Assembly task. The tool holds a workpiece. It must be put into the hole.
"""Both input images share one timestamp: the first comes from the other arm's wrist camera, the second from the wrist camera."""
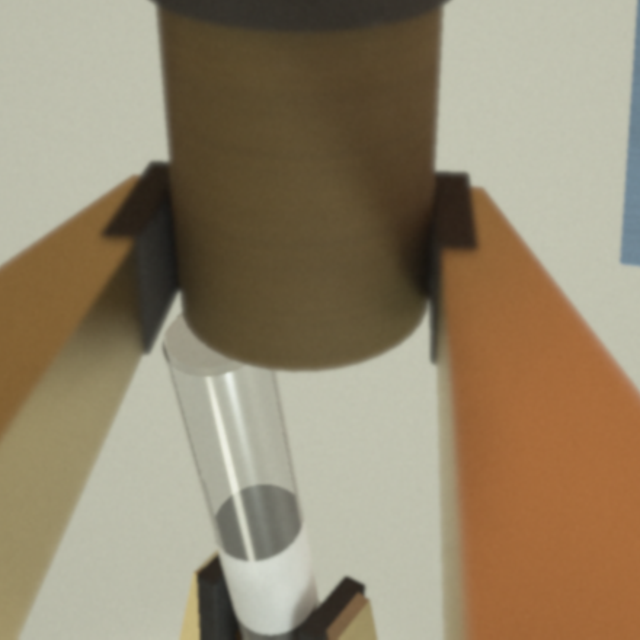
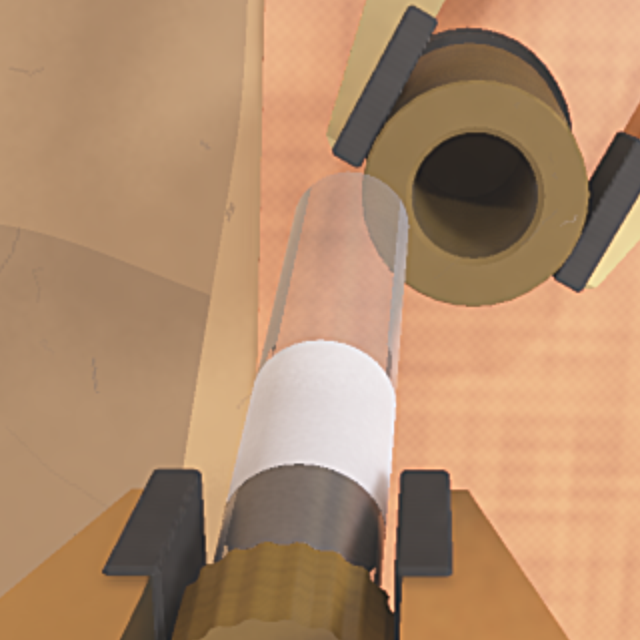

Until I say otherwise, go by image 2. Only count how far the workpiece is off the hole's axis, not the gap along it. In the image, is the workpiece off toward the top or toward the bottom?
Bottom

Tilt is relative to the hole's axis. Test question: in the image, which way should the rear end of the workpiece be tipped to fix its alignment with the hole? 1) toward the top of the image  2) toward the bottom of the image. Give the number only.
1

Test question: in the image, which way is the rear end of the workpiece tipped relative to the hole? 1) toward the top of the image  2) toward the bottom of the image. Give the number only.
2

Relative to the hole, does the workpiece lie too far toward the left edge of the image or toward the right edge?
It lies too far toward the left edge.

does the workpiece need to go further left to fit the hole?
no

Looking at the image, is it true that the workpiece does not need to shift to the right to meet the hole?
No
